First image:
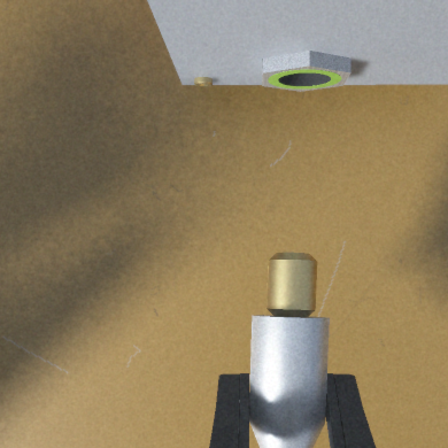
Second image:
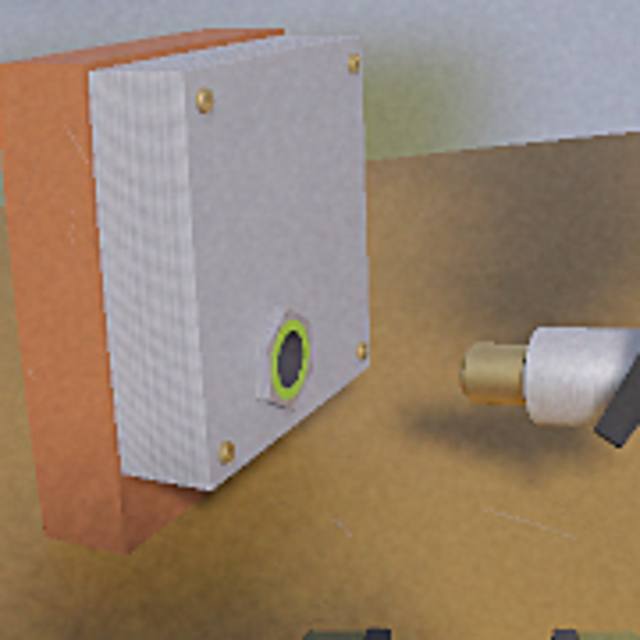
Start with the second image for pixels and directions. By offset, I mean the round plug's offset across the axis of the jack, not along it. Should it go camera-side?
No.

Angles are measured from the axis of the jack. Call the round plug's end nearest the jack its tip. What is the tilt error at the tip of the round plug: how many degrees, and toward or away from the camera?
3° away from the camera

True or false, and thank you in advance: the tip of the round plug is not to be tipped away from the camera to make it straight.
True

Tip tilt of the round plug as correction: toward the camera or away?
As correction, the tip should be tilted 3° toward the camera.

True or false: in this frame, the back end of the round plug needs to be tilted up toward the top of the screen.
False

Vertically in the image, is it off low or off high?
High
